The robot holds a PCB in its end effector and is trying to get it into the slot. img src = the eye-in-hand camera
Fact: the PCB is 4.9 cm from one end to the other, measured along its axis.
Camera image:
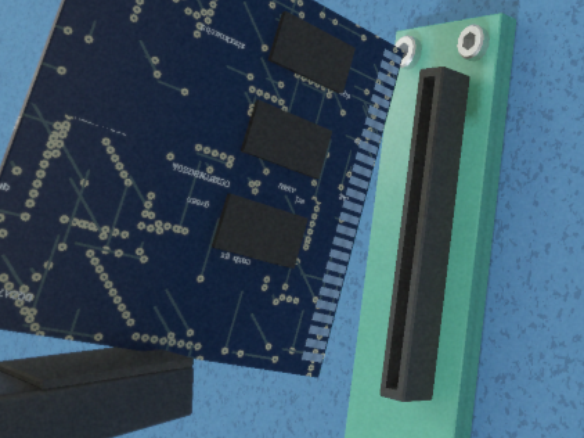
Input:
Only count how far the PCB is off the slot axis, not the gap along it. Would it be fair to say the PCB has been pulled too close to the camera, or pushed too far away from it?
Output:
pulled
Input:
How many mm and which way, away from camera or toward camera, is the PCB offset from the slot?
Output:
4 mm toward the camera.
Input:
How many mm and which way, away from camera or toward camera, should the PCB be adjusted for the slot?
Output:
4 mm away from the camera.
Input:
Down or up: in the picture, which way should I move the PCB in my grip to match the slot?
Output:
down
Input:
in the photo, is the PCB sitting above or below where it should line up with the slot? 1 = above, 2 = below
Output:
1
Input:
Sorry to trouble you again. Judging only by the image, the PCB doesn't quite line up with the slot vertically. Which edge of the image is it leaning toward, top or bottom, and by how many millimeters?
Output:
Top, 2 mm
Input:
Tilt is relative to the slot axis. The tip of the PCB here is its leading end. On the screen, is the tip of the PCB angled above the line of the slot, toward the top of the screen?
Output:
No
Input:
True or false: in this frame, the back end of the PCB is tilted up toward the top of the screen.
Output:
True
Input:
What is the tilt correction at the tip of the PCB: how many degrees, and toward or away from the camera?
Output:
3° away from the camera
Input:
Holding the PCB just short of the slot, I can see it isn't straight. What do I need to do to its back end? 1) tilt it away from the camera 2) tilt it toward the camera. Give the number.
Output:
2
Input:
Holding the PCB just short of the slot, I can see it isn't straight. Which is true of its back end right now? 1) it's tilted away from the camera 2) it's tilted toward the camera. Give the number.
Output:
1
